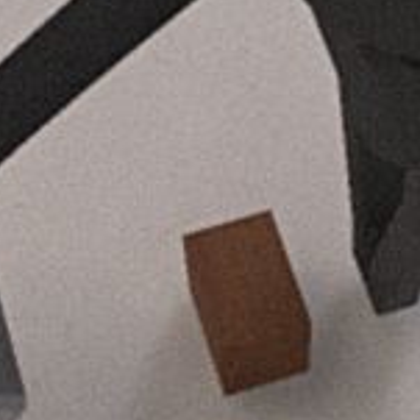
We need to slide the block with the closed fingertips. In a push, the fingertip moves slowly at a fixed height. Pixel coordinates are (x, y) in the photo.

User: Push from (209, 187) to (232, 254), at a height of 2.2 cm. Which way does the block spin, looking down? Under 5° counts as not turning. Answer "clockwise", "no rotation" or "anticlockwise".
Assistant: no rotation
